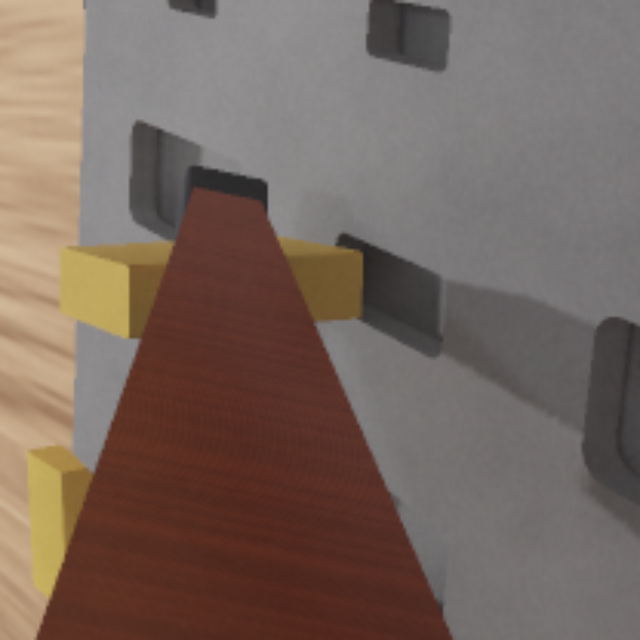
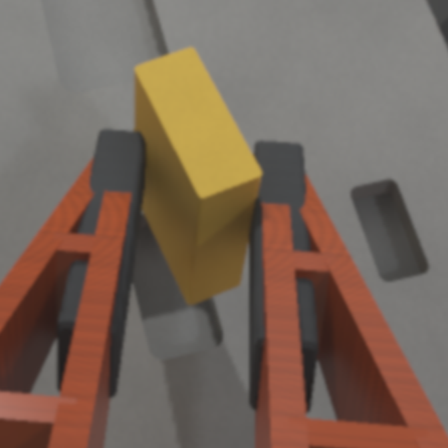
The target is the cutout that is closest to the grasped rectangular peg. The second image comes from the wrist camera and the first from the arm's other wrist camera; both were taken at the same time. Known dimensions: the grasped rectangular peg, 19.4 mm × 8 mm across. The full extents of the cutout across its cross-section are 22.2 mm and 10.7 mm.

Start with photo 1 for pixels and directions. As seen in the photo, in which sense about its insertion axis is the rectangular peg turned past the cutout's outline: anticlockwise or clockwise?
anticlockwise
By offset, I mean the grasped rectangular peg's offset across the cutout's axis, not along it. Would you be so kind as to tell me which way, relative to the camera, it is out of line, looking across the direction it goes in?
Away from the camera
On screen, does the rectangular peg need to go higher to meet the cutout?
No
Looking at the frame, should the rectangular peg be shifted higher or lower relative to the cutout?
Lower
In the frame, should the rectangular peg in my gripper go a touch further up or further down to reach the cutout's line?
down
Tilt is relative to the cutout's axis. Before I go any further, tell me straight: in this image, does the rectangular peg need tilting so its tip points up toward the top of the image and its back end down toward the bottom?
Yes
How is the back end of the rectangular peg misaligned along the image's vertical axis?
Tilted up
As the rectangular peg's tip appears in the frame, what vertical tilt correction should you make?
Tip tilted up
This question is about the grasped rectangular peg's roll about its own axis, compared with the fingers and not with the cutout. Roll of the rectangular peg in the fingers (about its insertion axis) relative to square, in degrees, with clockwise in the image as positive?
-28°
